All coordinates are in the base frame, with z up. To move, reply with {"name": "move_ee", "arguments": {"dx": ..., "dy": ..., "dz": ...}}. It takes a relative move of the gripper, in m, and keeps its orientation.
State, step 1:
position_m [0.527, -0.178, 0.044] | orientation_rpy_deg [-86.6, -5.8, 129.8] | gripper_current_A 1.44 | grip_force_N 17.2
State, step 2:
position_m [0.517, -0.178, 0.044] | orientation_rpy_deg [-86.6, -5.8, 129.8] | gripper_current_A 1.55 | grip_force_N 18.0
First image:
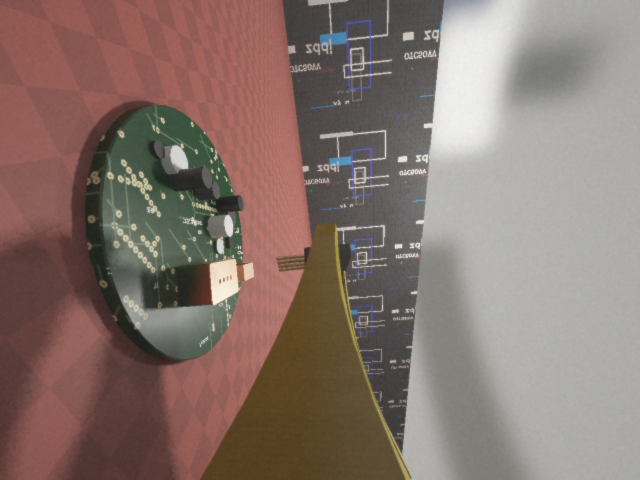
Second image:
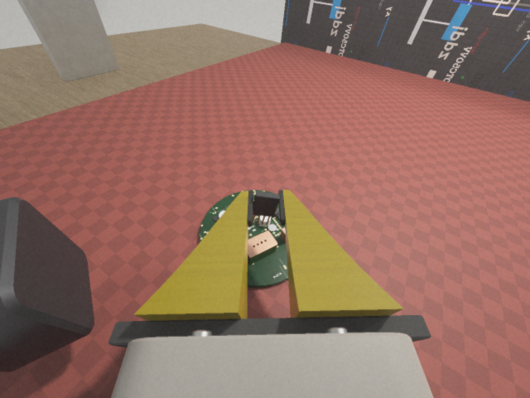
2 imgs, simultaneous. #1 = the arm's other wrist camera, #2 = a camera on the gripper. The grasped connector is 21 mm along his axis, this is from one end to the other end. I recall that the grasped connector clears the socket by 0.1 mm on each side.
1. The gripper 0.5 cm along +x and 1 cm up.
{"name": "move_ee", "arguments": {"dx": 0.005, "dy": 0.000, "dz": 0.010}}
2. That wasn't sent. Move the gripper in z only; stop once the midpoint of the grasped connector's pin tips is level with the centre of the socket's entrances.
{"name": "move_ee", "arguments": {"dx": 0.000, "dy": 0.000, "dz": -0.015}}
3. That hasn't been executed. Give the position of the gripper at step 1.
[0.527, -0.178, 0.044]
